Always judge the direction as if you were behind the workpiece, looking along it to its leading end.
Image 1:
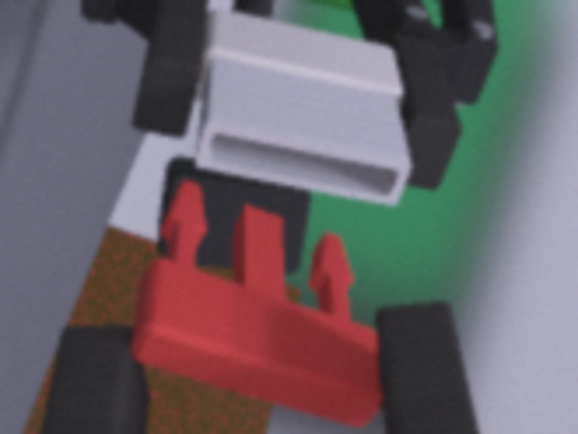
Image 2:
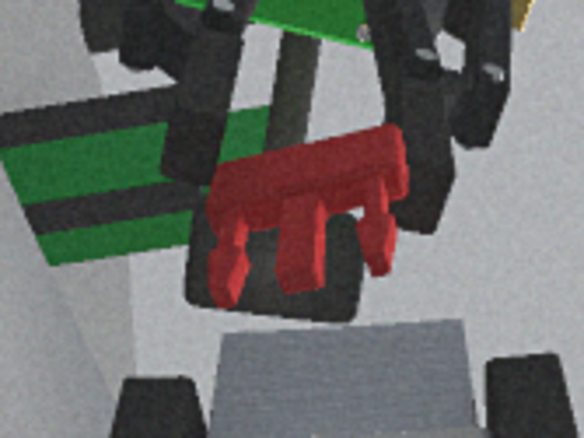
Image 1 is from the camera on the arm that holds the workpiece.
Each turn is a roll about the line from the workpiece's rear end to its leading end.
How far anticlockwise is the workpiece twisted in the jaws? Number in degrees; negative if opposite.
-30

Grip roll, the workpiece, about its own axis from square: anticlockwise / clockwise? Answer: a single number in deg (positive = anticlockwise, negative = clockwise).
-30
